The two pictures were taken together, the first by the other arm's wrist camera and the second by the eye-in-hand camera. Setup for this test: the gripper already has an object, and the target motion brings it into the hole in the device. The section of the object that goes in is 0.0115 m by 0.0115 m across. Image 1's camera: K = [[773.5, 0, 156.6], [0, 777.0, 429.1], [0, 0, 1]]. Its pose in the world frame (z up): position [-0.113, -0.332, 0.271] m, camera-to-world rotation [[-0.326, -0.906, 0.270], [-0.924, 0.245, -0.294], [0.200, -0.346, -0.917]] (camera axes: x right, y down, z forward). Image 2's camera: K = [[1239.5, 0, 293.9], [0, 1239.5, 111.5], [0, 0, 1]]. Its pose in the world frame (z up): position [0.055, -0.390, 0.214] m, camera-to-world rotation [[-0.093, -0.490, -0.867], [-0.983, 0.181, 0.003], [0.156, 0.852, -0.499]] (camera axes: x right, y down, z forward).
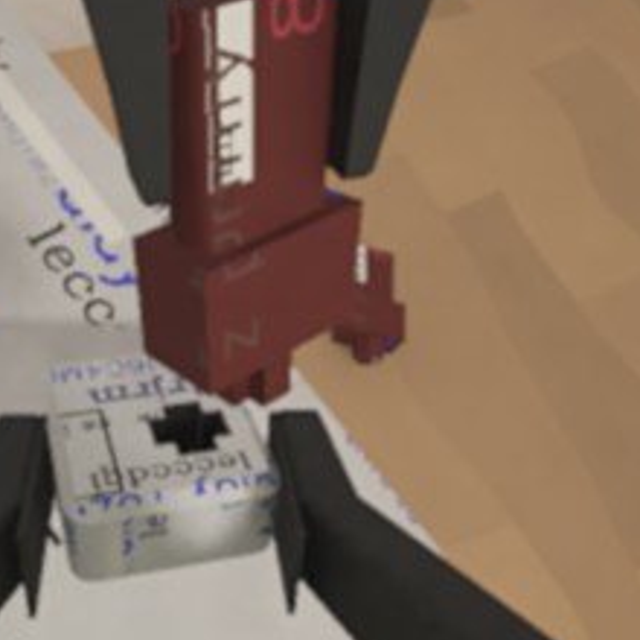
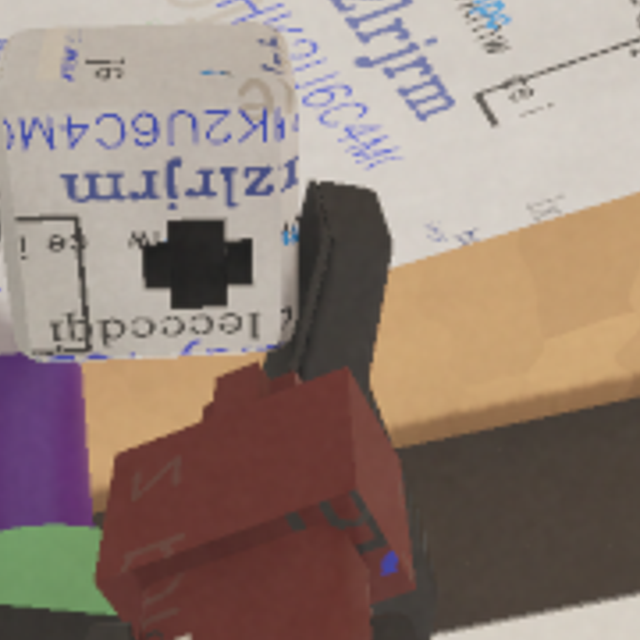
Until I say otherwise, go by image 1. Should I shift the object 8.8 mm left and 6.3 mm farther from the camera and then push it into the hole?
No. Tilt the object's tail end 5.1° right, pivoting on its tip. Twist it 25.5° clockwise, as seen from its tail end. Then make that move, and push it straight in.
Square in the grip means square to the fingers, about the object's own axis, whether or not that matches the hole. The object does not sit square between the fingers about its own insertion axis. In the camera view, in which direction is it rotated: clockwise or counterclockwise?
Counterclockwise
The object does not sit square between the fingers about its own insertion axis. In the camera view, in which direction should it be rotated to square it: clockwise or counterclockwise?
Clockwise
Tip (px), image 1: (249, 384)
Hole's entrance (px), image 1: (189, 427)
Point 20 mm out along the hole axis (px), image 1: (194, 325)
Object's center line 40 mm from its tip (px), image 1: (248, 100)
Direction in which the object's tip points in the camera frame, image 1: [0.08, 0.77, 0.63]
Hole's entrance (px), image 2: (197, 264)
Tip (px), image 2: (259, 403)
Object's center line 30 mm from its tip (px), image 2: (254, 622)
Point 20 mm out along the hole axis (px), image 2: (201, 378)
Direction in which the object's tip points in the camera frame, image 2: [-0.01, -0.45, 0.89]
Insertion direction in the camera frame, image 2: [-0.09, -0.49, 0.87]
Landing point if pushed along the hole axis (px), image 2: (251, 320)
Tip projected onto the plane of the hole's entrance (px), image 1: (241, 457)
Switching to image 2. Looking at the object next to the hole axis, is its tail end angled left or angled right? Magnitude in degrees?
Left, 4.4°
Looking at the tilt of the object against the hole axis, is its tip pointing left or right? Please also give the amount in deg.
Right, 4.4°
